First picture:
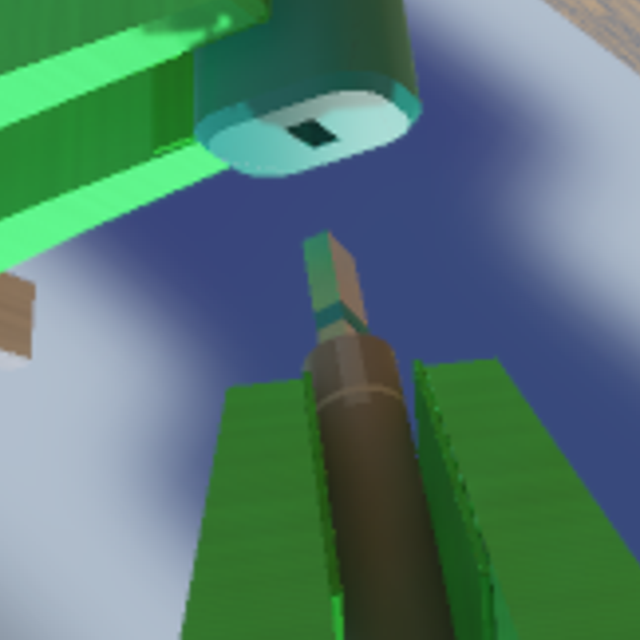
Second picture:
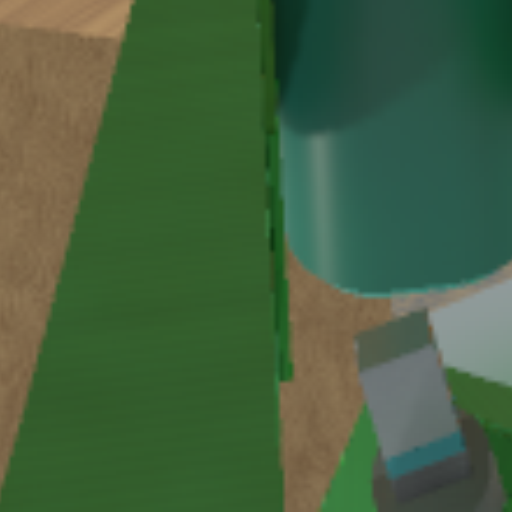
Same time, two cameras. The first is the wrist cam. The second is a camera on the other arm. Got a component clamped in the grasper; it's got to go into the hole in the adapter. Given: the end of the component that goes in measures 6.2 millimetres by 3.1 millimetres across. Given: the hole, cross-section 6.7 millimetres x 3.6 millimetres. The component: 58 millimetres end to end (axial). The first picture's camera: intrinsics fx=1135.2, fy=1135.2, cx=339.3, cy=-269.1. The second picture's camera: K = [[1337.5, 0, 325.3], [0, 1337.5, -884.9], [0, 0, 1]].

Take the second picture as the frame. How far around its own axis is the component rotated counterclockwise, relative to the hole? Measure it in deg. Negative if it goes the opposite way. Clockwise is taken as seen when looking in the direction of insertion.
-2
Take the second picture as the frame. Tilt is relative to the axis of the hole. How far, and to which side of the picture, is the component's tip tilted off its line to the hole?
11° to the left
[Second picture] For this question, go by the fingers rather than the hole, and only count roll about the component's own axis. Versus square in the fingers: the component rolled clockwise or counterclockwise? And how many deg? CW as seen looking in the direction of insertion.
28° counterclockwise
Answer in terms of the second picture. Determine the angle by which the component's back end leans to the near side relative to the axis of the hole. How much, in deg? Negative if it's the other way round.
-12
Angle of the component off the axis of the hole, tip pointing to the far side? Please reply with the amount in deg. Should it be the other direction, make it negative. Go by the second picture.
-12
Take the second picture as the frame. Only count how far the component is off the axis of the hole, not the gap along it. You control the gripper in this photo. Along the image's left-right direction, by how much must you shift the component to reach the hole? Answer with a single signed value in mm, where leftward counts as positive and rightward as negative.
-1.5 mm
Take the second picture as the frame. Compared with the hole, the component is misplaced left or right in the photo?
Left
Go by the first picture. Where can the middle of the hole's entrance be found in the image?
[312, 134]
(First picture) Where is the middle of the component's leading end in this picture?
[328, 249]
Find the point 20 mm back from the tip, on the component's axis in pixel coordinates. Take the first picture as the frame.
[363, 437]
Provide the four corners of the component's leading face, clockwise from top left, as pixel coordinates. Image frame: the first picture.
[302, 241], [326, 228], [353, 257], [329, 269]
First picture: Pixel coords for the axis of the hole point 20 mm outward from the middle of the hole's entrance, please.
[329, 321]
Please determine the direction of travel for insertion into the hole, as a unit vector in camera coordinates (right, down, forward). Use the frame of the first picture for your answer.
[-0.10, -0.72, 0.69]
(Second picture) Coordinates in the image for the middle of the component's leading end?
[392, 339]
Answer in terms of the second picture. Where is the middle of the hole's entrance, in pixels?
[401, 172]
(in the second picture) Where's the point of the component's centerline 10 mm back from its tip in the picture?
[423, 441]
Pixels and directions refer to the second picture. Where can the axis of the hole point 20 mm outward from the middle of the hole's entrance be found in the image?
[417, 436]
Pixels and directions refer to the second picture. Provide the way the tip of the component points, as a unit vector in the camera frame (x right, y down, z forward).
[-0.25, -0.96, -0.16]
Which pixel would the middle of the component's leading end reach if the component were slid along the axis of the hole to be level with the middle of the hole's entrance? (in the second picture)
[382, 176]
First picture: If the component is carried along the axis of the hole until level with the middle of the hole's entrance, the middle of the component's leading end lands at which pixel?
[317, 139]
